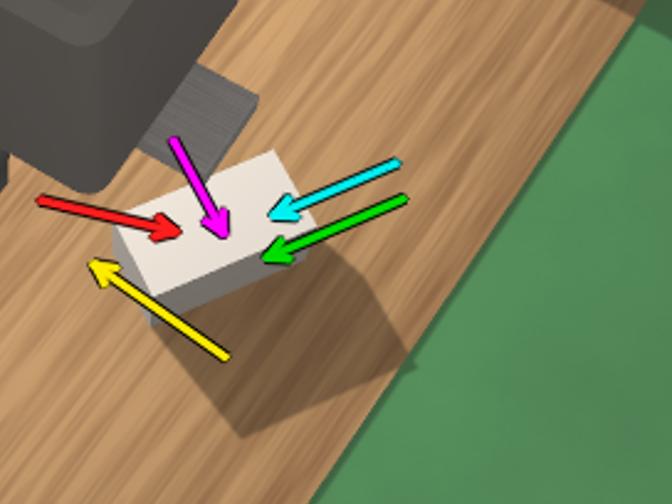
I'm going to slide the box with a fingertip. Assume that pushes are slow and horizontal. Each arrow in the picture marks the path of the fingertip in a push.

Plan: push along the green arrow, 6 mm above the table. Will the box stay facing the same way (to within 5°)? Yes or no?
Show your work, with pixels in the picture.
The push goes from (403, 198) to (267, 257).
In the picture, it goes mostly left.
The center of mass is at (211, 239). Projected to the push's height, it's at (209, 248).
The push's line passes below the center of mass.
Pushing left, below the center of mass, turns it clockwise.
Answer: No
